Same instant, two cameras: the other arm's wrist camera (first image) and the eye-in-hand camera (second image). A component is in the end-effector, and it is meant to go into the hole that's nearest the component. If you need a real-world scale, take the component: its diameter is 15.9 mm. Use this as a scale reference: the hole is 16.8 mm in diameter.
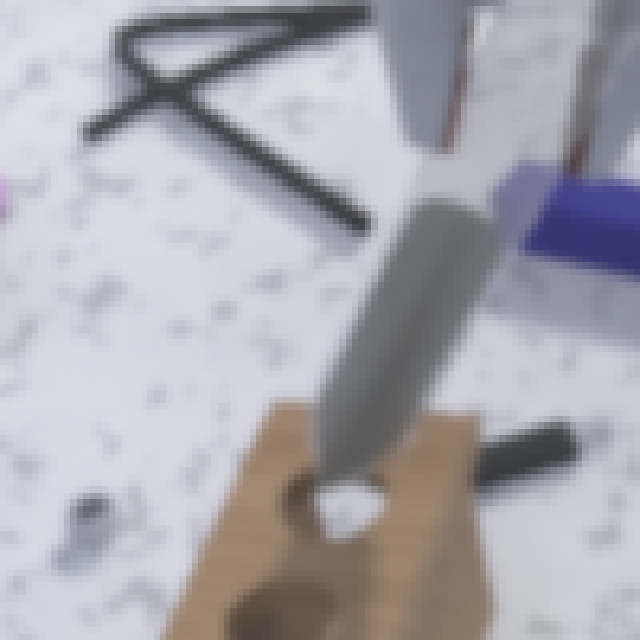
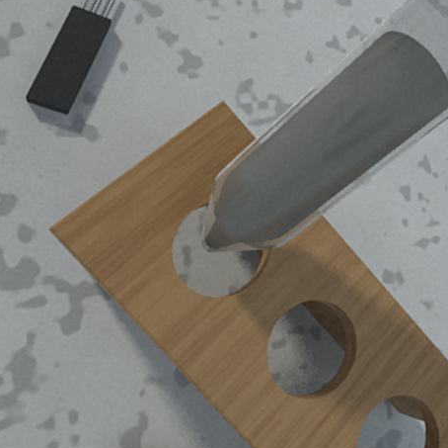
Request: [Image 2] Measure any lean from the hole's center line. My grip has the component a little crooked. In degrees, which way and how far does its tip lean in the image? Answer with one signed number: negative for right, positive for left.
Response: 18.3°
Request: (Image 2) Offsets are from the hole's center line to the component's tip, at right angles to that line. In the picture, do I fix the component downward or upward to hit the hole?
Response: Fix it downward in the picture.
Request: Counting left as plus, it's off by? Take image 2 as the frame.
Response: 2.3 mm
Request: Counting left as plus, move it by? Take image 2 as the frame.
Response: -2.3 mm
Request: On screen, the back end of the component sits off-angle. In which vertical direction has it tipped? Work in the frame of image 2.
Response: Up
